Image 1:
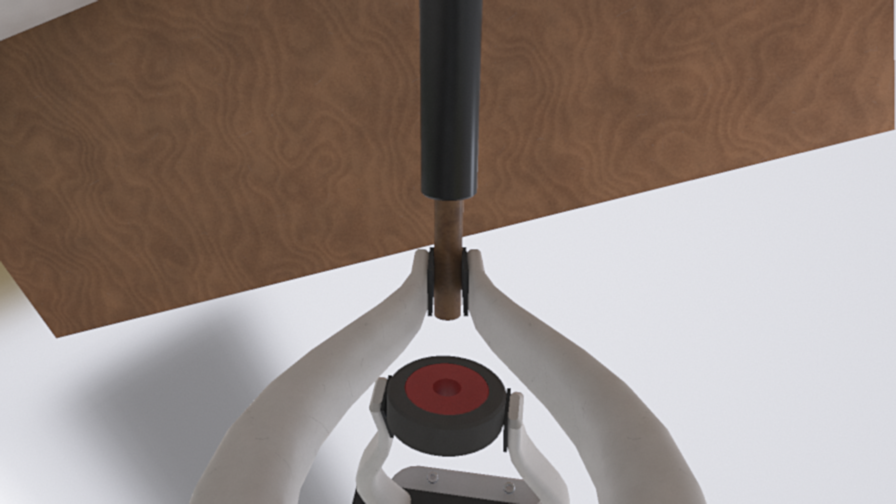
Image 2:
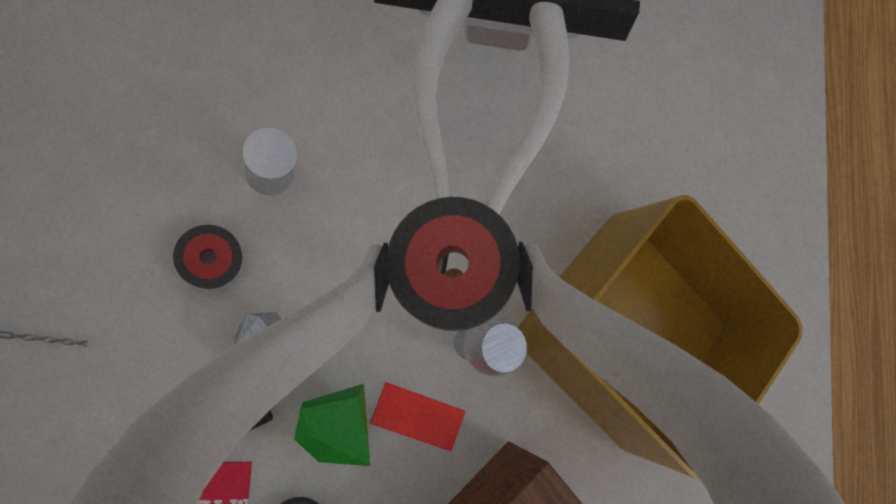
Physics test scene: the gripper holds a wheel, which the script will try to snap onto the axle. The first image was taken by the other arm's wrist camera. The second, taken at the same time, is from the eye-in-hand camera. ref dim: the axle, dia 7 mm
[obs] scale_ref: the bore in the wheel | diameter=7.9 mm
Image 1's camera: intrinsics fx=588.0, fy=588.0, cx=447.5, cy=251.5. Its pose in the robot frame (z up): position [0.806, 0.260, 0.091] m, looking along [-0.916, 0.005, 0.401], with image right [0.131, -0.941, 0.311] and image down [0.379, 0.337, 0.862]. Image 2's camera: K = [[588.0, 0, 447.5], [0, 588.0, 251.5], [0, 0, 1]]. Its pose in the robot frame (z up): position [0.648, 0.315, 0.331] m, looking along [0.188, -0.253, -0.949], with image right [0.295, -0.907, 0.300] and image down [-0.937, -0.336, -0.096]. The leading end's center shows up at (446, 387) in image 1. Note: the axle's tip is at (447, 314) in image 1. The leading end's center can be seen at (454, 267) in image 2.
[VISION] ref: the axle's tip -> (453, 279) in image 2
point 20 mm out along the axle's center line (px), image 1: (446, 379)
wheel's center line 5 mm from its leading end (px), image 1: (446, 402)
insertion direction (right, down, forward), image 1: [0.01, -0.92, -0.38]
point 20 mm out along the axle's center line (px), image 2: (453, 268)
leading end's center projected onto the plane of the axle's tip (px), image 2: (454, 280)
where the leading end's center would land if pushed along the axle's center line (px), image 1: (447, 313)
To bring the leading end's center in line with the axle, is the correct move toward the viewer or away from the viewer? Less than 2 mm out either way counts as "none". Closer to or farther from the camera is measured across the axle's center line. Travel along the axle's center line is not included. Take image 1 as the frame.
none
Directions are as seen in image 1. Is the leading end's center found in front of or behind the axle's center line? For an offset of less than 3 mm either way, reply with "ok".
ok
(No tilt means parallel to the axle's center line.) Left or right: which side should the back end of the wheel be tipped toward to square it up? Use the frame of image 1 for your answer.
Right
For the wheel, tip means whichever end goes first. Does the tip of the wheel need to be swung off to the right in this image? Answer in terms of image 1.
No.
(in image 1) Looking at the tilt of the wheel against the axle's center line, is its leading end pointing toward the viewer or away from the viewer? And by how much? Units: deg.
1.2° toward
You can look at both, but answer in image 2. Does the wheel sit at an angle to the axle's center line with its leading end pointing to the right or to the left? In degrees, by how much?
2.4° right
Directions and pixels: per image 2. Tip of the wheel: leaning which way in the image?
Right
